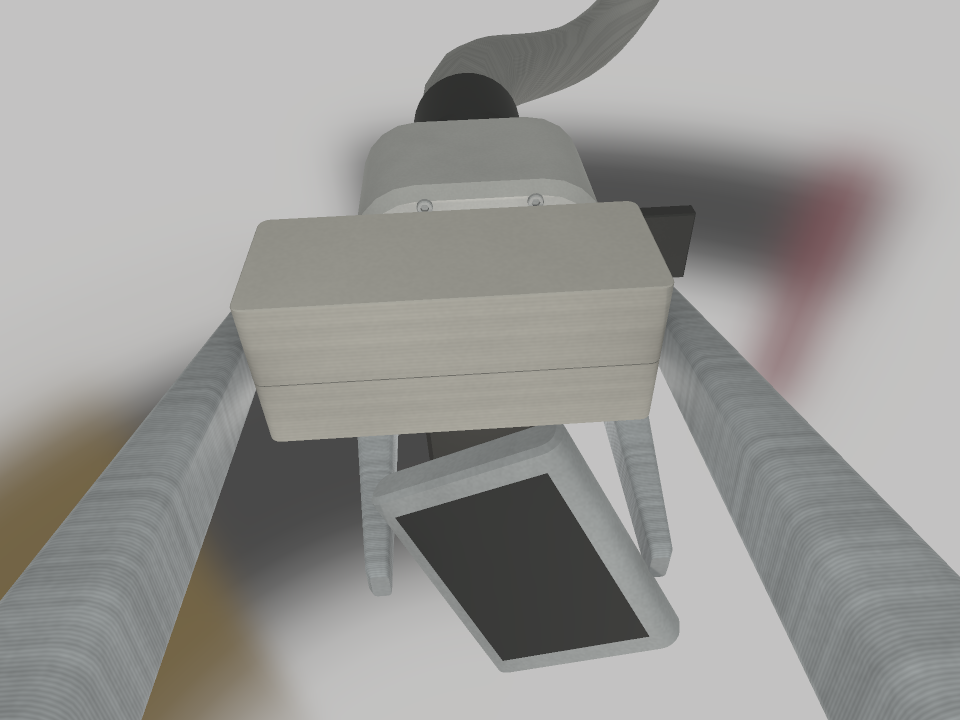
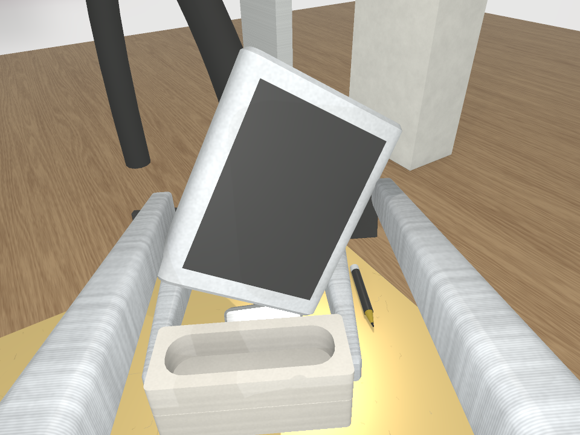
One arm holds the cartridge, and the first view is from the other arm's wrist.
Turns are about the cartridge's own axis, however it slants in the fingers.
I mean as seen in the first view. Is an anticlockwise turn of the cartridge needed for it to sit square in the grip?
yes
